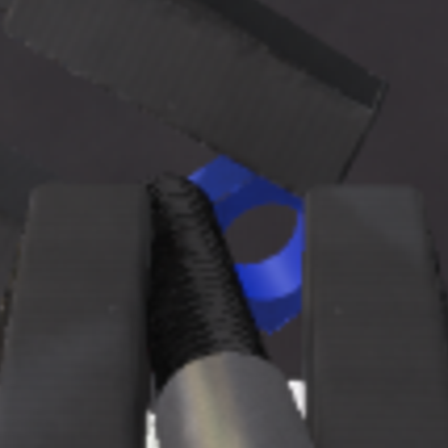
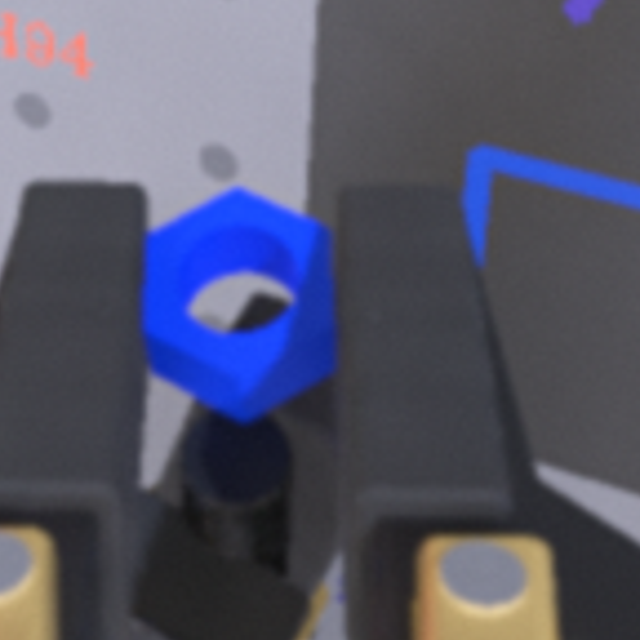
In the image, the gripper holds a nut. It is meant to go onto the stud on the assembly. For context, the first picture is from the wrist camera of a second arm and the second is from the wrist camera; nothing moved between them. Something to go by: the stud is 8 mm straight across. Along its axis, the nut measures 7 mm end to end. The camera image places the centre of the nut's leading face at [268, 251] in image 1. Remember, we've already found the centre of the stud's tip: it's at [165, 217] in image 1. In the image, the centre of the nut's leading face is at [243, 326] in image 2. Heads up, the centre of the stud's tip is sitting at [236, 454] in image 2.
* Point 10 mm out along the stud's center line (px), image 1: [150, 167]
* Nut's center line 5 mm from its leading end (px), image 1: [255, 227]
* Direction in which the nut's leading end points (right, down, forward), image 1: [0.18, 0.21, -0.96]
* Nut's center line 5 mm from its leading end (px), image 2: [239, 291]
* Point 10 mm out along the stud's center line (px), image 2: [235, 383]
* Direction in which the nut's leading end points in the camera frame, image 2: [0.08, 0.66, 0.74]
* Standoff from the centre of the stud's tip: 1 mm
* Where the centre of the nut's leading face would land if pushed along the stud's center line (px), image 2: [243, 330]
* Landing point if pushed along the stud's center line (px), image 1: [269, 255]
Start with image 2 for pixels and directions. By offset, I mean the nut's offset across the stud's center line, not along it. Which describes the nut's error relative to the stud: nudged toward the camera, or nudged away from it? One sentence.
It's nudged away from the camera.
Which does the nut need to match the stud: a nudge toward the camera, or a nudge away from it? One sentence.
It needs a nudge toward the camera.
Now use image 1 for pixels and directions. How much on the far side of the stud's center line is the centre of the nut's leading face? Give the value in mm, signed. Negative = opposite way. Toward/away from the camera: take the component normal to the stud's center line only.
6
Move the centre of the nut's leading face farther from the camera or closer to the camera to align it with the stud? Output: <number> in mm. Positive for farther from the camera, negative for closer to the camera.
-6
